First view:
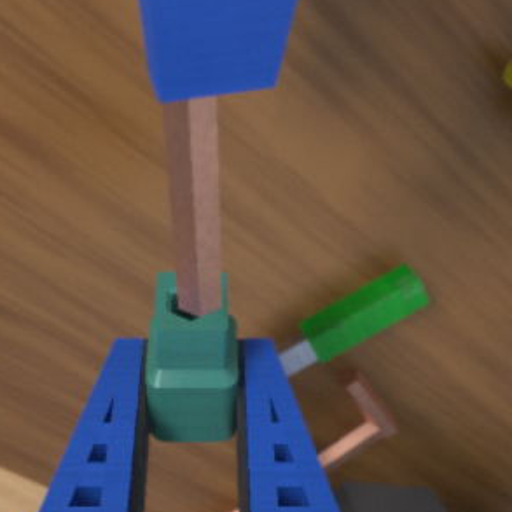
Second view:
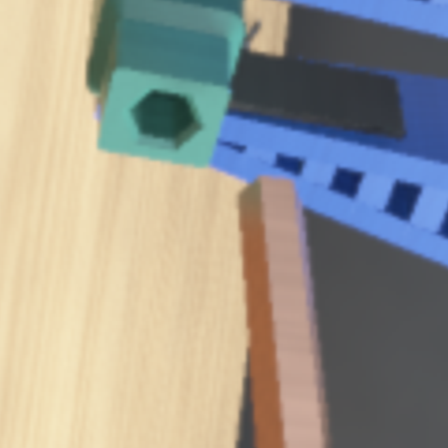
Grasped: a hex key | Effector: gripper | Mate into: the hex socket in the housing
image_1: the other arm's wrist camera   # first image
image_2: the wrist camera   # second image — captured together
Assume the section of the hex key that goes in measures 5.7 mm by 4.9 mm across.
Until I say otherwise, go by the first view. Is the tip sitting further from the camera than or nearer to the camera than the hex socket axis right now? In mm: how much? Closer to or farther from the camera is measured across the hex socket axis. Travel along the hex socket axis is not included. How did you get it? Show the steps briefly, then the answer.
The first view: tip at x=200, y=300, hex socket at x=191, y=299
The second view: tip at x=269, y=195, hex socket at x=162, y=119
Let g be the gap along the axis, d the offset away from the first view's camera, and s the offset to the right in the first view
s ≈ 1.1 mm
In the first view it looks 0.0 mm out along the axis: 0.69 g + 0.73 d - 0.01 s = 0.0
In the second view it looks 9.3 mm across the axis (right is positive): -0.99 d + 0.16 s = 9.3
Solving: g = 9.8 mm, d = -9.2 mm
Answer: 9.2 mm nearer
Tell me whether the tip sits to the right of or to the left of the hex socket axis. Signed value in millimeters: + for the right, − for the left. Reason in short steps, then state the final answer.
Tip at x=200, y=300, hex socket at x=191, y=299
Gap along the axis ≈ 9.7 mm
Pushed straight in, it lands at x=201, y=354
Its miss has a component of 8.7 px to the right
Scale that way ≈ 7.84 px/mm
Offset = 8.7 / 7.84 = 1.1 mm
Answer: 1.1
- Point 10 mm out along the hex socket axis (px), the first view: x=190, y=244
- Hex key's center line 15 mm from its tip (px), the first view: x=195, y=203
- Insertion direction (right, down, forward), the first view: [0.00, 0.78, 0.63]
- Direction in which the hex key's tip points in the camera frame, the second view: [-0.05, -0.66, 0.75]
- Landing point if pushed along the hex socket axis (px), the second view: x=265, y=125
